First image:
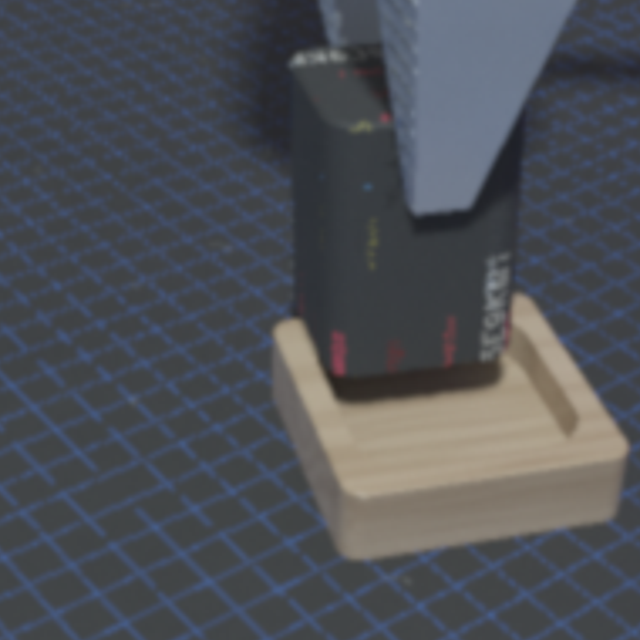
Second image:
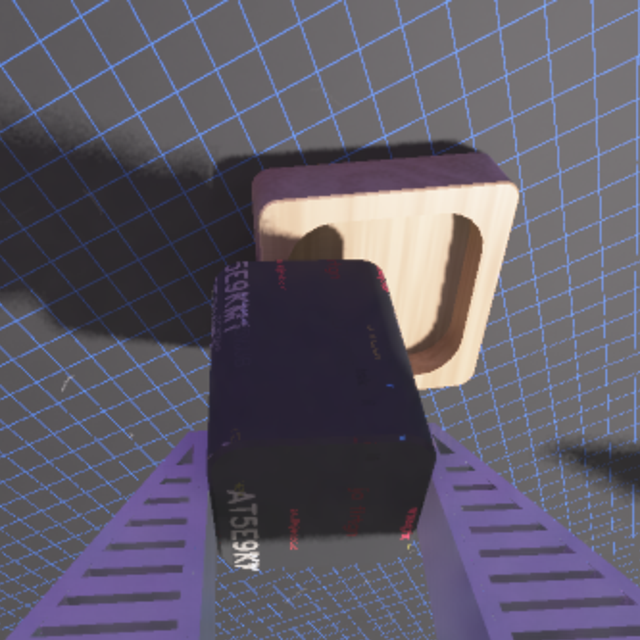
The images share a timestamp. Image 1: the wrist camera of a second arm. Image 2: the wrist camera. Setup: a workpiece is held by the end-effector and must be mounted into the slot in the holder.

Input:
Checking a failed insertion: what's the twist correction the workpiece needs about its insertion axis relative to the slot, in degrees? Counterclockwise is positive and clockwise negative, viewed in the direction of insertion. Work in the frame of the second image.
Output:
2°
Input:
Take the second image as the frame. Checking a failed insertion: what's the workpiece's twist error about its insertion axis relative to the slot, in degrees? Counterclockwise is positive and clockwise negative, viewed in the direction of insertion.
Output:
-2°
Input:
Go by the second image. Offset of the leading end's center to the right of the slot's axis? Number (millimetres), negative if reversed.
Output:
-20
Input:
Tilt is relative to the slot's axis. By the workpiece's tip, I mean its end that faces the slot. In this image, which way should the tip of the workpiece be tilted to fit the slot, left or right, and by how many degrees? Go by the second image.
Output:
Left, 4 degrees
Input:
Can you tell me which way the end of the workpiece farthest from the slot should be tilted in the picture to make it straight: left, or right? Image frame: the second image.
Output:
Right
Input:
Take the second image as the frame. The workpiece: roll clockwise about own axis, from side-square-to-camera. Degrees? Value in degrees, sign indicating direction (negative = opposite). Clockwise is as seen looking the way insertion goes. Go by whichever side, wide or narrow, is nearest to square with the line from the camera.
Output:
6
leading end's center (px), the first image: (398, 321)
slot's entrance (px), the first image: (444, 385)
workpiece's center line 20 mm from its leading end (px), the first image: (400, 232)
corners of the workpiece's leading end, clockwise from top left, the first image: (289, 288), (456, 268), (514, 356), (332, 381)
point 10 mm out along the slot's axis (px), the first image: (448, 341)
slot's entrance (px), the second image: (381, 308)
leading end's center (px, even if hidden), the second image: (298, 331)
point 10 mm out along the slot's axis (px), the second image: (391, 333)
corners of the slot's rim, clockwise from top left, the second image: (285, 226), (492, 209), (455, 371), (290, 388)
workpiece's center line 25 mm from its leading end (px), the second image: (307, 406)
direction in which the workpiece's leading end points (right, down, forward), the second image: [-0.07, -0.76, 0.65]
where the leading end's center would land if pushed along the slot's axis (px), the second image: (297, 326)
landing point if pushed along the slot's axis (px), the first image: (397, 328)
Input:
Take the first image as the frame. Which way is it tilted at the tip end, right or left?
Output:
right
